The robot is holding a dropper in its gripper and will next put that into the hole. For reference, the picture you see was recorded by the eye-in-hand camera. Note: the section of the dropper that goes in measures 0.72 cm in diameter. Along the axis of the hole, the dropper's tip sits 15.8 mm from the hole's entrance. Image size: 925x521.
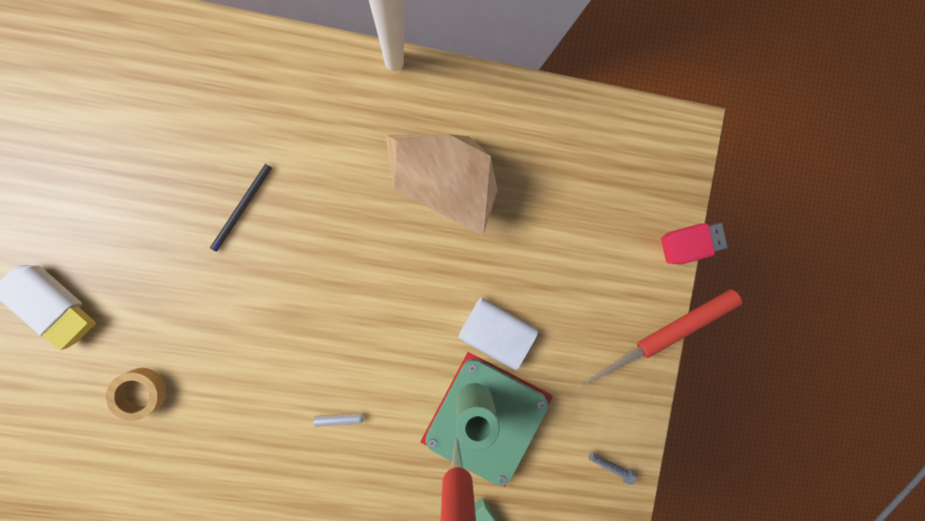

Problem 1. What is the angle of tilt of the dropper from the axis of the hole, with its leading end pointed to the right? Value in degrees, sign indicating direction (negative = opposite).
-1
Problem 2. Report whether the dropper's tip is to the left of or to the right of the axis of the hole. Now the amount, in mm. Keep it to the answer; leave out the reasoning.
left, 12 mm
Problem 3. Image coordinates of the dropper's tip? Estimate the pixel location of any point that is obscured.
(456, 439)
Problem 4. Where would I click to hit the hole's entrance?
(477, 428)
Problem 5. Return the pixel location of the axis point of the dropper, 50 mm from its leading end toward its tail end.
(457, 481)
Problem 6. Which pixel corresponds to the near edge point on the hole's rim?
(477, 416)
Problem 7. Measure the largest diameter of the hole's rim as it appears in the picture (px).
25 px
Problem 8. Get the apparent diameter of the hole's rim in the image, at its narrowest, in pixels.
25 px
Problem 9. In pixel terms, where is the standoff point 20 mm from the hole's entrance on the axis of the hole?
(479, 442)
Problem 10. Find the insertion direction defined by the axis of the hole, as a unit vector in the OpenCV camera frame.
[0.00, 0.00, 1.00]
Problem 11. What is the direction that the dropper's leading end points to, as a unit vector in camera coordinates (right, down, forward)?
[-0.01, 0.01, 1.00]
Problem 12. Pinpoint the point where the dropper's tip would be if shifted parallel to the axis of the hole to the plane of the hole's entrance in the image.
(456, 429)
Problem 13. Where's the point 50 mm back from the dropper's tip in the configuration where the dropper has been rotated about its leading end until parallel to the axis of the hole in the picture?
(456, 482)
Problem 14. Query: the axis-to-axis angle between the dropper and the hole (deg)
1 degree
